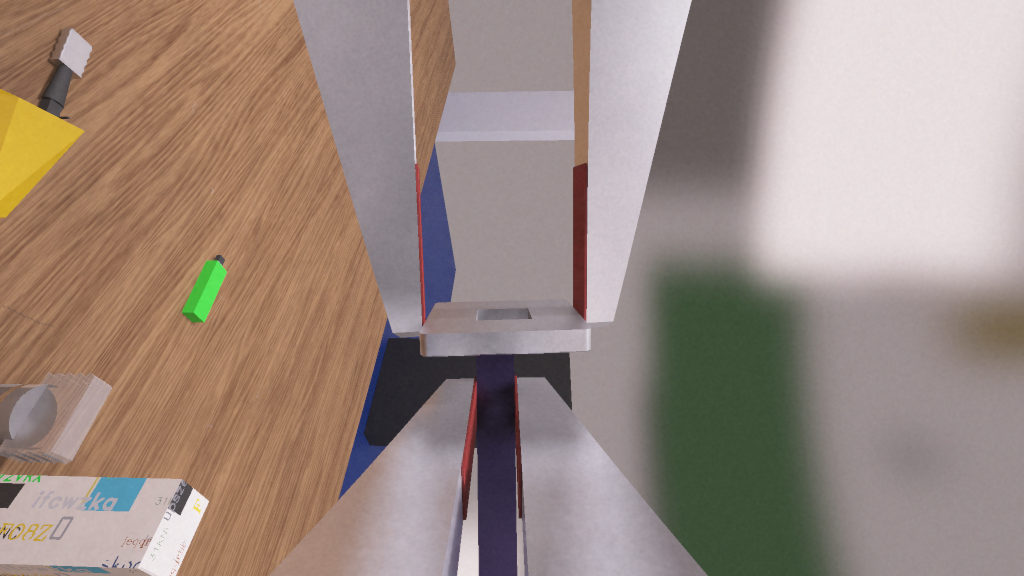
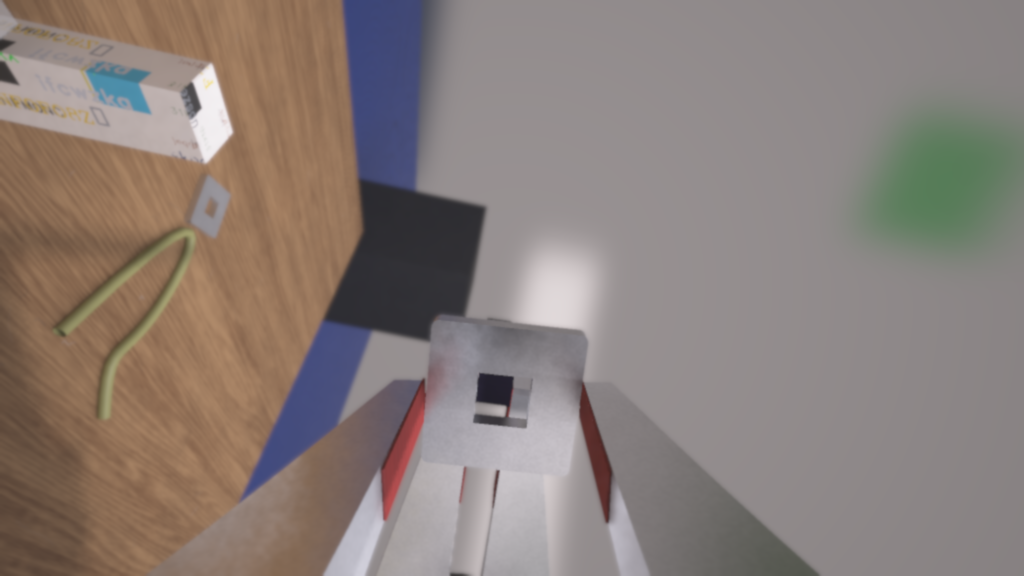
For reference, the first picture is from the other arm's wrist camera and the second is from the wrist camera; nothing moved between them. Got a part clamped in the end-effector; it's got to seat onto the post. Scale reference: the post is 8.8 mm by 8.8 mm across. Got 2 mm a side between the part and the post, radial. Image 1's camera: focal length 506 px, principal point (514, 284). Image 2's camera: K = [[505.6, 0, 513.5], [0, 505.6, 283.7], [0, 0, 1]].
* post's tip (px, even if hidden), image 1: (495, 350)
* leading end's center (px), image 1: (503, 333)
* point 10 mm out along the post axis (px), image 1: (494, 308)
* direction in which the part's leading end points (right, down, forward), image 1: [0.02, 0.99, 0.15]
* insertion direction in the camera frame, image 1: [0.02, 1.00, -0.06]
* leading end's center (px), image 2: (503, 392)
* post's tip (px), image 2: (494, 387)
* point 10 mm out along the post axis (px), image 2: (494, 396)
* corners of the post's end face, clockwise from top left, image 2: (480, 367), (514, 372), (509, 407), (474, 402)
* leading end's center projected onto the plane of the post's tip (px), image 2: (503, 388)
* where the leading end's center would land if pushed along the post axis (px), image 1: (504, 350)
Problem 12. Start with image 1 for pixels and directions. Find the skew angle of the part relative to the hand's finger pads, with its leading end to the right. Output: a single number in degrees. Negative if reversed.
0.0
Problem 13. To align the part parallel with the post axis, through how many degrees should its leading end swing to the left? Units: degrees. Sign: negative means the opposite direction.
0.5
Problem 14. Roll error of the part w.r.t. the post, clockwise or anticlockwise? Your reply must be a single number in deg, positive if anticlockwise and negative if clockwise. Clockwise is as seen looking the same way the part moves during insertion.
2.1
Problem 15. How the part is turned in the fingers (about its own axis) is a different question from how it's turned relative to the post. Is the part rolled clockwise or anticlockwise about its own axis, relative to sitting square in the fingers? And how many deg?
clockwise, 5.8°
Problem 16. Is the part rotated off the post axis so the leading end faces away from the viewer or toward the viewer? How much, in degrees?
away, 11.6°
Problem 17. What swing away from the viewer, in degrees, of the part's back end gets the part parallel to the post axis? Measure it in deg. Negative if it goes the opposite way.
11.6
